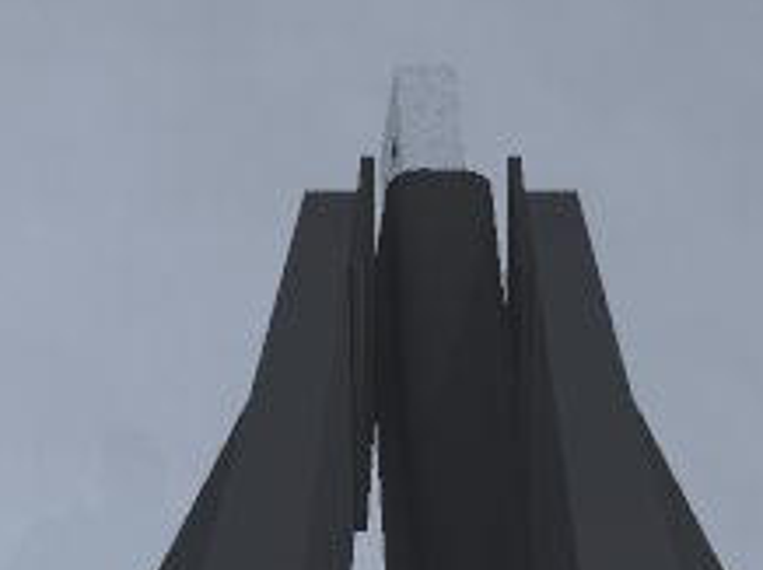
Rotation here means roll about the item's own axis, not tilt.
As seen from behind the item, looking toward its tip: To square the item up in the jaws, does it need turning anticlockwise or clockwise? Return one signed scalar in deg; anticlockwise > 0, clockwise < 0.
7
